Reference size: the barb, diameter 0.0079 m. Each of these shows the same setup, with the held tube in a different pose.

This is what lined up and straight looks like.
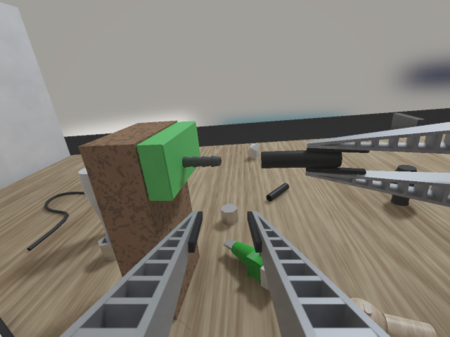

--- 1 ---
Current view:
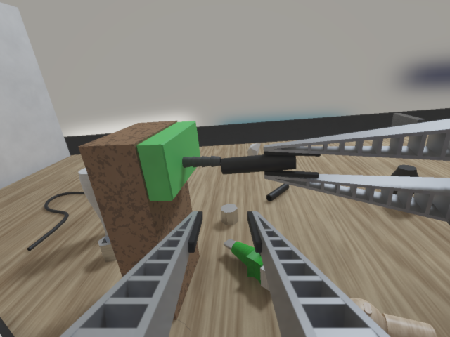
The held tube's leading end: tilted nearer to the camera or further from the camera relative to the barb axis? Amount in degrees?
Further, 1°
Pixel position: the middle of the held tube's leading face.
(222, 166)
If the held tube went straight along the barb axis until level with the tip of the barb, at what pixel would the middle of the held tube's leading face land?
(220, 166)
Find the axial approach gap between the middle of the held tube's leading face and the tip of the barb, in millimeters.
1.1 mm

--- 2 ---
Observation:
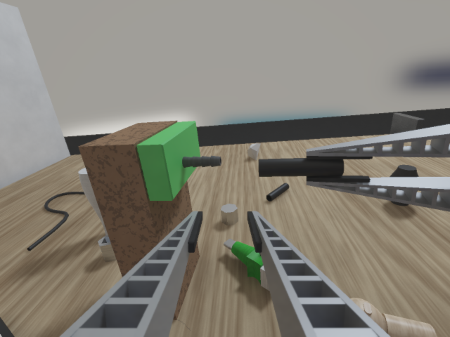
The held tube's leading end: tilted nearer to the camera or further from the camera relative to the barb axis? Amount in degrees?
0°
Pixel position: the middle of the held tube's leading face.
(258, 168)
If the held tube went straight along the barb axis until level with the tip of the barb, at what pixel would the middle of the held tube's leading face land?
(218, 168)
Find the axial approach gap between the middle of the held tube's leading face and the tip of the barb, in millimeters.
25.9 mm

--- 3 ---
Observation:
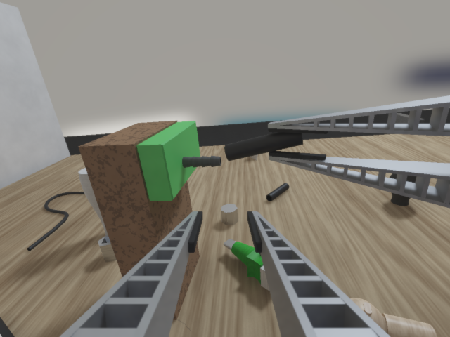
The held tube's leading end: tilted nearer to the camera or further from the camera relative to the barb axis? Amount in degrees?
Further, 4°
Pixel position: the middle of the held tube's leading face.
(227, 153)
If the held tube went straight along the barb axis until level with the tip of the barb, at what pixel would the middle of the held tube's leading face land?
(219, 153)
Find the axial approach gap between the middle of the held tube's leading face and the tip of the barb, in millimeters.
5.0 mm

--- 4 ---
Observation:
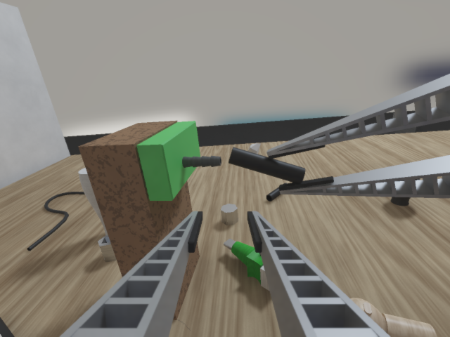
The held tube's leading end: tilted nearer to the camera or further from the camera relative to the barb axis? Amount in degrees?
Nearer, 7°
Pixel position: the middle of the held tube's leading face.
(230, 155)
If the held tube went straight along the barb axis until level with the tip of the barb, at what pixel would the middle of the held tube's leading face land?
(219, 155)
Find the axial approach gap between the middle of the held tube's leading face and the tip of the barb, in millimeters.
7.8 mm

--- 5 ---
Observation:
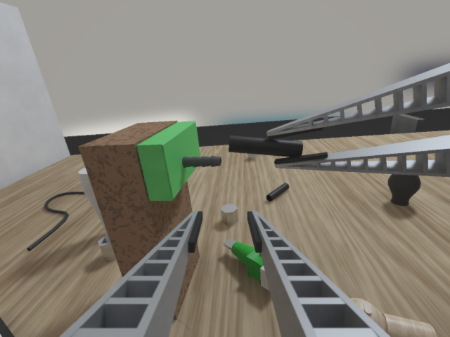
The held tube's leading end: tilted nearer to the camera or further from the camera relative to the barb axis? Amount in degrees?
Nearer, 9°
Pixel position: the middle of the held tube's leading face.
(229, 143)
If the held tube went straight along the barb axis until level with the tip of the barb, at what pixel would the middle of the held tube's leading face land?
(220, 144)
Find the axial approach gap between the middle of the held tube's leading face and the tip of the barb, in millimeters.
6.2 mm

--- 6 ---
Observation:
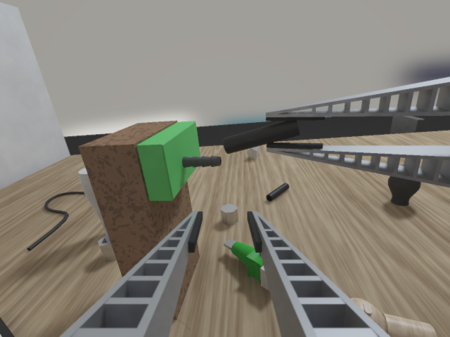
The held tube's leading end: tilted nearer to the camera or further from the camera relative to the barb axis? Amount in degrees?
Further, 8°
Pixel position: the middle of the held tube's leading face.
(225, 146)
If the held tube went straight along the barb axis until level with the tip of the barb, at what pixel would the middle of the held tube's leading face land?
(220, 146)
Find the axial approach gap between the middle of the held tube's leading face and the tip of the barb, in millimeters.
3.8 mm

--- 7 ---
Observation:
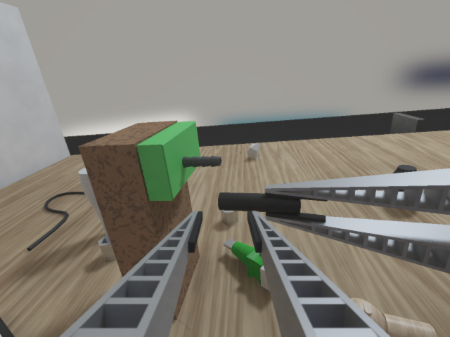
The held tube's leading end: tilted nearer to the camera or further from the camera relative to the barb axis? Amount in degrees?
Further, 1°
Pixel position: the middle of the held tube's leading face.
(219, 201)
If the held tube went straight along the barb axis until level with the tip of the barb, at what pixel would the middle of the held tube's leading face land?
(217, 201)
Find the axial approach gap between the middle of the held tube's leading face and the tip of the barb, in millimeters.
1.5 mm
